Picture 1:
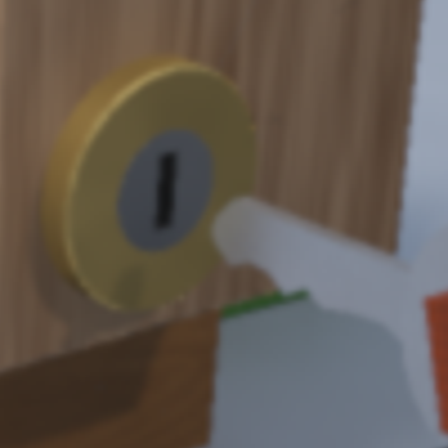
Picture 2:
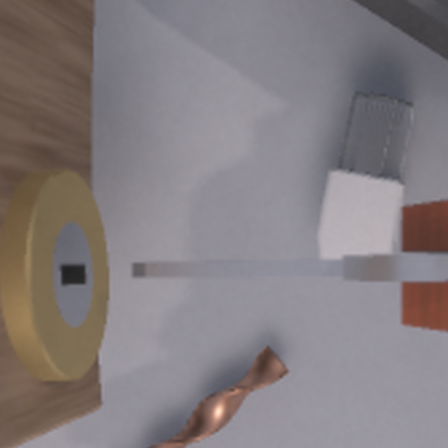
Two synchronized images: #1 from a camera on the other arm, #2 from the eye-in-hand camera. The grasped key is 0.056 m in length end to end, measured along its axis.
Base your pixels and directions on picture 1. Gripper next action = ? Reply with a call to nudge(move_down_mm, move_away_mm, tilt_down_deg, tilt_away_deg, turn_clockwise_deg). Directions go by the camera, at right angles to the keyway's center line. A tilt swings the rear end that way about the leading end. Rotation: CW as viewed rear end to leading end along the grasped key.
nudge(-1.2, -1.0, 1, 2, 1)
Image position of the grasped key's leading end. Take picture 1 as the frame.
x=220, y=226
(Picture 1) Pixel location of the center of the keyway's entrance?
x=165, y=190
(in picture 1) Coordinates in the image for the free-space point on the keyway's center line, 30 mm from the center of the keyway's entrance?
x=359, y=277
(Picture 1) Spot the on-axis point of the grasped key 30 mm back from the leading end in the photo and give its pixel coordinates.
x=418, y=311
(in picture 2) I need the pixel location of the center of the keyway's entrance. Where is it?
x=73, y=274
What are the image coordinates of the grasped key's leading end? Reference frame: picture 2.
x=135, y=269
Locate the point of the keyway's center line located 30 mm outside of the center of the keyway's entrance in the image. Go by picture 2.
x=283, y=266
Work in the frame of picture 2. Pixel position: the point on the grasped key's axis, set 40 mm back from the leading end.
x=426, y=265
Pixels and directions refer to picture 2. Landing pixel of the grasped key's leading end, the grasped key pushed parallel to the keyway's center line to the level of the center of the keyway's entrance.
x=77, y=271
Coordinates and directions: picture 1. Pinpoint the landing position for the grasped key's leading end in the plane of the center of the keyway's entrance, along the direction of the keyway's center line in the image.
x=167, y=202
